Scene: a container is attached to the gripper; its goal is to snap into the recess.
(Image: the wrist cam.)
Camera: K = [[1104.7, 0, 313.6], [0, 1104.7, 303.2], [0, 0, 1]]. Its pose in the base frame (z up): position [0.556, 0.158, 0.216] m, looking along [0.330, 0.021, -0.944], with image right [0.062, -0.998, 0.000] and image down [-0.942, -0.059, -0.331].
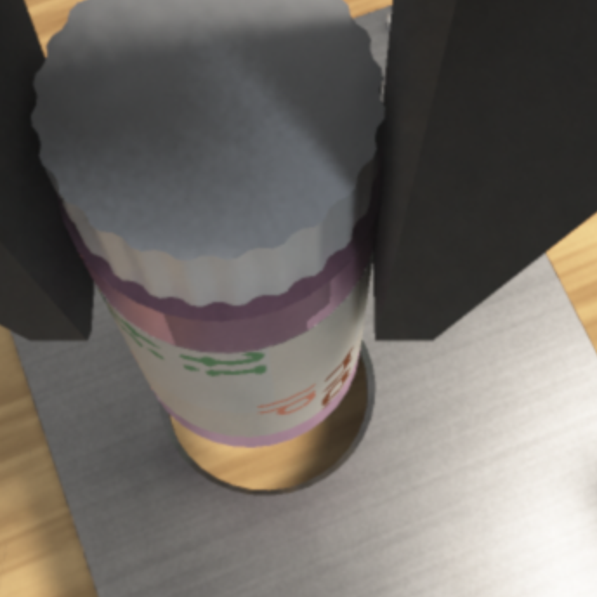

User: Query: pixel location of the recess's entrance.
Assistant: (266, 386)
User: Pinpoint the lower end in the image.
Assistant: (251, 344)
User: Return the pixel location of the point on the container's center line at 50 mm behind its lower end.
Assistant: (229, 214)
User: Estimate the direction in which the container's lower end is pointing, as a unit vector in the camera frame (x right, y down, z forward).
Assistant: [0.00, 0.33, 0.95]
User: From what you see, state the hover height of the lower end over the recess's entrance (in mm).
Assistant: 27.5 mm
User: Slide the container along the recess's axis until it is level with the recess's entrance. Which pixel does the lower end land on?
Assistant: (259, 389)
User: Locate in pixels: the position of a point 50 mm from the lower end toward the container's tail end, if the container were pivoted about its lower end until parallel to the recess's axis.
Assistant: (227, 211)
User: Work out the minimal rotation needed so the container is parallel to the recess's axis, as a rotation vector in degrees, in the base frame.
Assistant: [0, 0, 0]
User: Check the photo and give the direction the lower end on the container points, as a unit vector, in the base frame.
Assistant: [0.01, 0.00, -1.00]
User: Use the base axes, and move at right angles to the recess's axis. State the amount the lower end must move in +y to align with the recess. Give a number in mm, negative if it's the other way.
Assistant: -1.2
